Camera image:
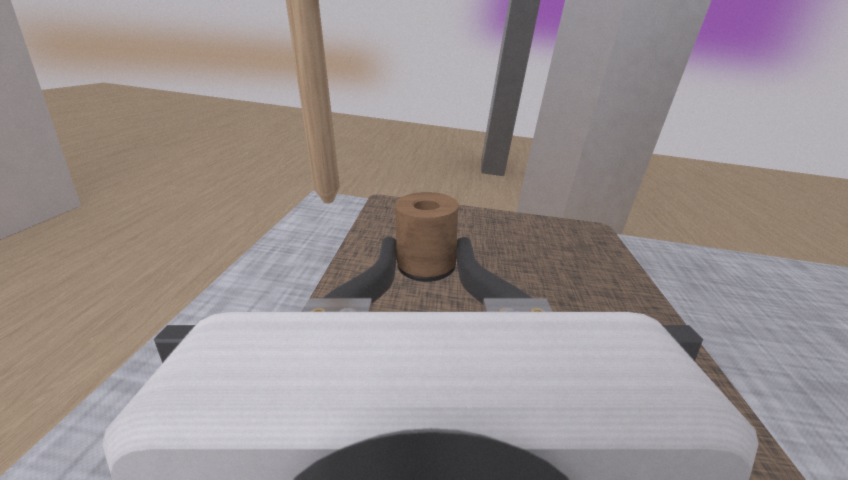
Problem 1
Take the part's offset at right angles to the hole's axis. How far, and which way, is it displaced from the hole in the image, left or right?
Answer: 34.1 mm left

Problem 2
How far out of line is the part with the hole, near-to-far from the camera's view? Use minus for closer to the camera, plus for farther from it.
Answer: +4.6 mm
